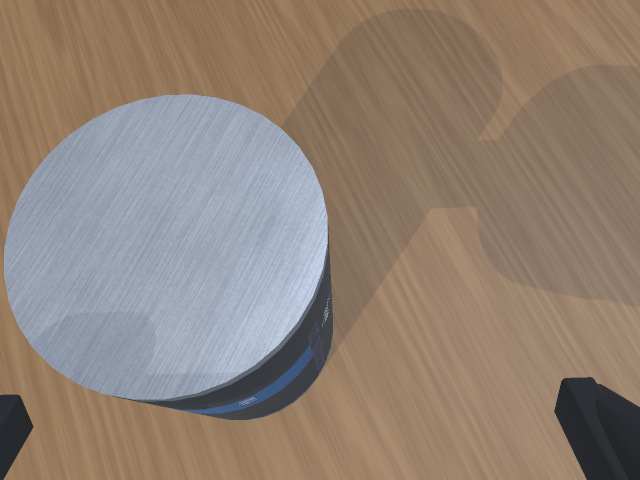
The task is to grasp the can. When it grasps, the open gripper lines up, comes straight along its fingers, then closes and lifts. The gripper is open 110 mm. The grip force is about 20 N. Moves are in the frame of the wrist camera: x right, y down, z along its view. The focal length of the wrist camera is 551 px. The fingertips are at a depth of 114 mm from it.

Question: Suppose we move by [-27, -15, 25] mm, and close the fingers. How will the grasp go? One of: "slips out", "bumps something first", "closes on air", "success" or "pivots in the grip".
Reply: success

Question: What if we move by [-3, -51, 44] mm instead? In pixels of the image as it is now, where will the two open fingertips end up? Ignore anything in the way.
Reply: [96, 187] and [478, 173]

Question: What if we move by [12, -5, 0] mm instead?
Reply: [85, 388] and [615, 372]

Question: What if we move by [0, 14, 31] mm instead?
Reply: [90, 425] and [505, 413]
